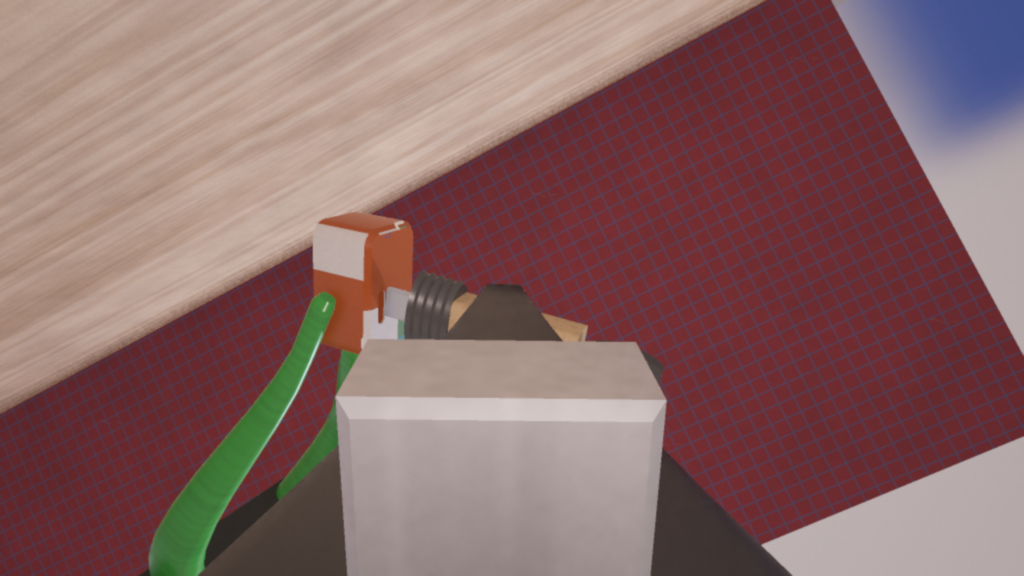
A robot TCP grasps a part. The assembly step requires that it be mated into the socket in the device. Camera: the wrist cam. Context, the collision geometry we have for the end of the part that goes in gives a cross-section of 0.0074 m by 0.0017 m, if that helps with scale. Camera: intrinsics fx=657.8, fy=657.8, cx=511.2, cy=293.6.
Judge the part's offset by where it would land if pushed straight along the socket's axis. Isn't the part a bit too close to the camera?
No
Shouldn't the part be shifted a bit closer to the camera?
Yes
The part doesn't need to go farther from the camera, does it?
No, it doesn't.
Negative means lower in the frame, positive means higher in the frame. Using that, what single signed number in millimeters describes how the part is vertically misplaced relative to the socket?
+1.8 mm
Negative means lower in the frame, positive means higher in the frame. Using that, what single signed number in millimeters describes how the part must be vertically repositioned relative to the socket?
-1.8 mm
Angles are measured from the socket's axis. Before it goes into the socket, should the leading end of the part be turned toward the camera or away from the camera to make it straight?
away
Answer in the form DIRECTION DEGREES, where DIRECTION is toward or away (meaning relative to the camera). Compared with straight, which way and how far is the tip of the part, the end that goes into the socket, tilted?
toward 8
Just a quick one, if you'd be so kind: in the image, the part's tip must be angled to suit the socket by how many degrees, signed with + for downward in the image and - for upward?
+2°
